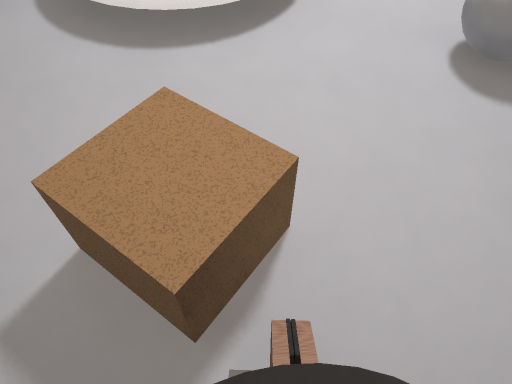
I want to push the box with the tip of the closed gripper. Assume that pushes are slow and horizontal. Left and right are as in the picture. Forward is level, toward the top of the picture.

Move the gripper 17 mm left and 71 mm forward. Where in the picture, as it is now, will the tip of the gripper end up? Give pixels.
(240, 172)

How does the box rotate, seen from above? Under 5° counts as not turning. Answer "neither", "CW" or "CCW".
CCW

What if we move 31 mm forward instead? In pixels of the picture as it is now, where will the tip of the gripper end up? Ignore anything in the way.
(284, 254)

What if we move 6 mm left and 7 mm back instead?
(270, 365)

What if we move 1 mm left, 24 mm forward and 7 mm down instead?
(282, 281)
